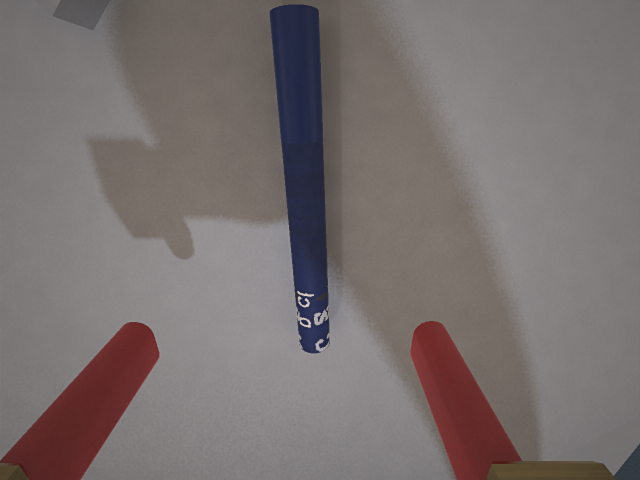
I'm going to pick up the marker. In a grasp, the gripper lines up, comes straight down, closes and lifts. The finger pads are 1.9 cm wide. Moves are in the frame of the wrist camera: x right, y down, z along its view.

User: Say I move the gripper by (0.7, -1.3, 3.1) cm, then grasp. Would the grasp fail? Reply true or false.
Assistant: true

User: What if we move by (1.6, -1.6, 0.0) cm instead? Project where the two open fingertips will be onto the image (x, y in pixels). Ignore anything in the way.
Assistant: (204, 294) and (457, 293)

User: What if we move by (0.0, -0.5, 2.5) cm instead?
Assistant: (190, 310) and (392, 310)

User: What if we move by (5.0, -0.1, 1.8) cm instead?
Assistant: (307, 322) and (522, 322)

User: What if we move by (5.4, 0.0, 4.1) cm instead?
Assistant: (317, 311) and (496, 311)
